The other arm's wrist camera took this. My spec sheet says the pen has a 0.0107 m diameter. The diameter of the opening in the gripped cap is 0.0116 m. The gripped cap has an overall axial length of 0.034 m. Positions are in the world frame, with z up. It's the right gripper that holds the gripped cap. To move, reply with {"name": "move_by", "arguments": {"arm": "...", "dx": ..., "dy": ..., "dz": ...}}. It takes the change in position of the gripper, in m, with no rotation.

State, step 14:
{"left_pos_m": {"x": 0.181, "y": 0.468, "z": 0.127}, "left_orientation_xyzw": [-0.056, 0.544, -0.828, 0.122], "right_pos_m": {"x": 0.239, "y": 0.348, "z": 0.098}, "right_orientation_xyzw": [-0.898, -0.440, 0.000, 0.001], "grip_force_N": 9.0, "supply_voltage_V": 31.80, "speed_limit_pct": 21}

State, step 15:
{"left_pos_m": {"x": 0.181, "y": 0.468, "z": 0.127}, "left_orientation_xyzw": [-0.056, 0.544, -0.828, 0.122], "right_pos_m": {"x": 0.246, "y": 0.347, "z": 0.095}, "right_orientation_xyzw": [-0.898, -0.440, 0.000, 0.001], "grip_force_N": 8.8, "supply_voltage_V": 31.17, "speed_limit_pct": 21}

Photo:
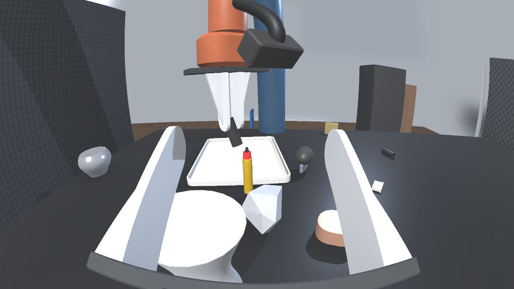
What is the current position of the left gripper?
{"x": 0.181, "y": 0.468, "z": 0.127}
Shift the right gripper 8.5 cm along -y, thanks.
{"name": "move_by", "arguments": {"arm": "right", "dx": 0.000, "dy": -0.085, "dz": 0.000}}
